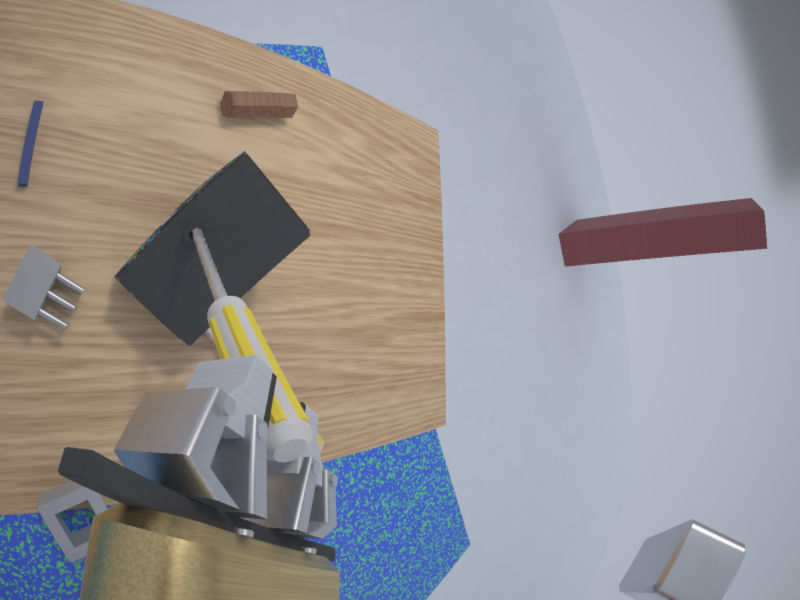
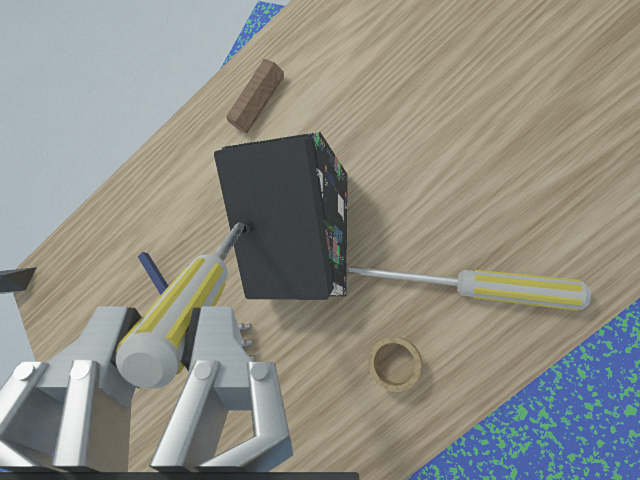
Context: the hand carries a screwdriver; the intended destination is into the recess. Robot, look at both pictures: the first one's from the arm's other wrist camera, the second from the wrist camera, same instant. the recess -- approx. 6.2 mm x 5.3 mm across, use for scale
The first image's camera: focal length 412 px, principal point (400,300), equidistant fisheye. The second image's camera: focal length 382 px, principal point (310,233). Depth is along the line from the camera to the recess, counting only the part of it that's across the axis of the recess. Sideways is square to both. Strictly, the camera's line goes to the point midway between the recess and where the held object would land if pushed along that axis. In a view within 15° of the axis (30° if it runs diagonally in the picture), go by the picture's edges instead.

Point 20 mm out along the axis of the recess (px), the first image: (190,242)
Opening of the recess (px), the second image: (242,229)
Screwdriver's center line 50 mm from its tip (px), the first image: (213,278)
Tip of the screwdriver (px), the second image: (240,226)
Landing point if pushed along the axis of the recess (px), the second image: (241,225)
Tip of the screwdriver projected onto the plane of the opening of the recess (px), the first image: (196,231)
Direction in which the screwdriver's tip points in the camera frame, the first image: [-0.54, -0.54, 0.64]
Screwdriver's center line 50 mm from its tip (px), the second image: (222,251)
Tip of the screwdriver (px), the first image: (196,232)
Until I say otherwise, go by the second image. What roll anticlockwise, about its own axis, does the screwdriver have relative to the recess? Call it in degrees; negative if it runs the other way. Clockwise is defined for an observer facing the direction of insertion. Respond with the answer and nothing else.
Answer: -9
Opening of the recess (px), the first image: (193,234)
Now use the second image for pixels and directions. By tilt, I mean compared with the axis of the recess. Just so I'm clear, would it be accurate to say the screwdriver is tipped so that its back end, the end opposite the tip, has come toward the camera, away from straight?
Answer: Yes
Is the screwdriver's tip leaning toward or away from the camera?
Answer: It's leaning away from the camera.
